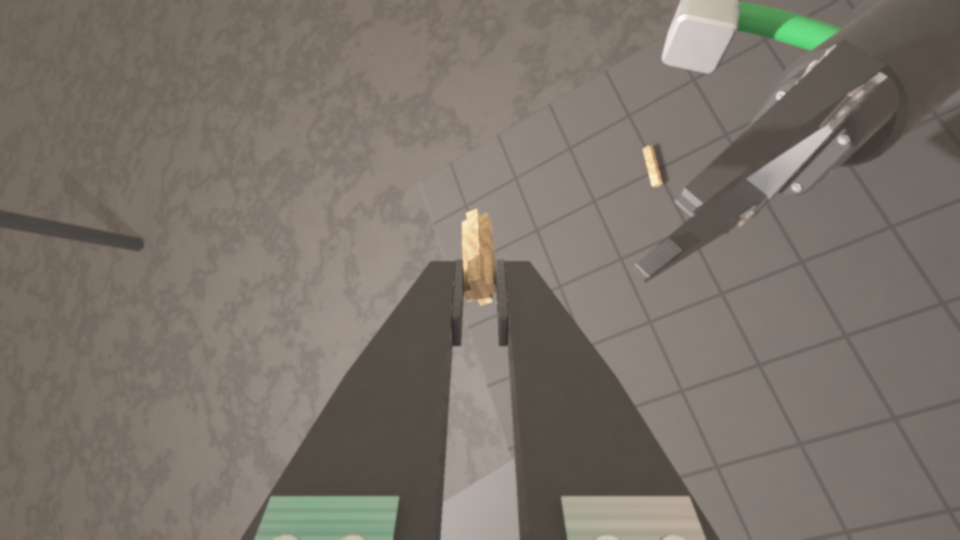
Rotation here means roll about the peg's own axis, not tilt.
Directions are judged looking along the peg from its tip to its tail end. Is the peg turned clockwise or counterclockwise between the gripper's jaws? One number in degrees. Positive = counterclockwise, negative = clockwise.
-22
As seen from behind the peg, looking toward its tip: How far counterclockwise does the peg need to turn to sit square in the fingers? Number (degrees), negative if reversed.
-22
